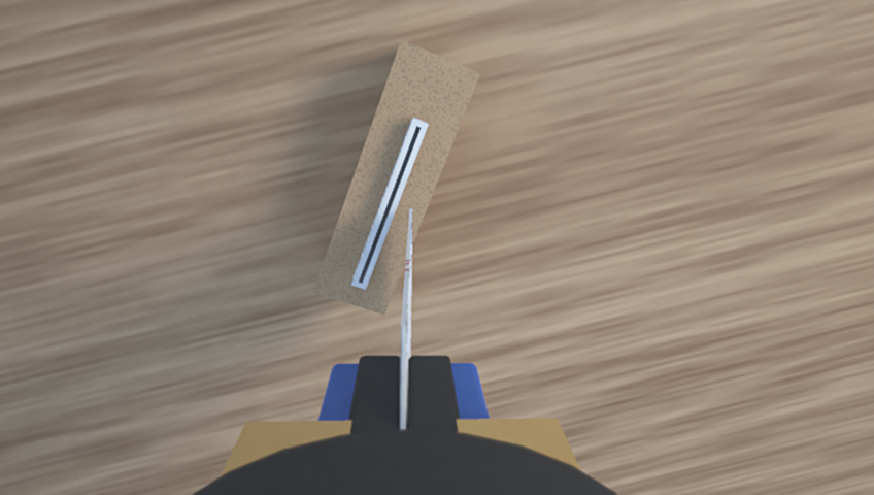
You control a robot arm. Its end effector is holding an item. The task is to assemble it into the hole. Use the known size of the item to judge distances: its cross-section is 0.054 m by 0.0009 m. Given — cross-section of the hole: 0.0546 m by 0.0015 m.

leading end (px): x=410, y=287
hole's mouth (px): x=388, y=208
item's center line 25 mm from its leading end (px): x=408, y=319
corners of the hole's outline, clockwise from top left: x=415, y=128, x=420, y=130, x=363, y=281, x=358, y=279
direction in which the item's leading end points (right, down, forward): [-0.03, -0.29, 0.96]

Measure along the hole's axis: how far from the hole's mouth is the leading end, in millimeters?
Hard to tell from nearly end-on: about 0 to 12 mm. A side view would settle it.
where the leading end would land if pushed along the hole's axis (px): x=410, y=285
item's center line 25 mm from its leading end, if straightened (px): x=412, y=320

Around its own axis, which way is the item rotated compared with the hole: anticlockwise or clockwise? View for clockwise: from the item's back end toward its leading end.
anticlockwise

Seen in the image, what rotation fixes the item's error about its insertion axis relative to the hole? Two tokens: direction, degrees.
clockwise 20

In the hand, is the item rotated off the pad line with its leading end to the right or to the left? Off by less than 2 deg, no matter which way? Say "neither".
neither

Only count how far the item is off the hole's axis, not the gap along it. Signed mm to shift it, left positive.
6 mm

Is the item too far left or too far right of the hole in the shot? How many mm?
Right, 6 mm

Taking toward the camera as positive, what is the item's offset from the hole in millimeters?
-27 mm

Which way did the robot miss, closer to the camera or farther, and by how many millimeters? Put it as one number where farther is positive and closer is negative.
+27 mm

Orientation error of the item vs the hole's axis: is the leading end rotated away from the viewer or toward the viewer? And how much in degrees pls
1 deg away
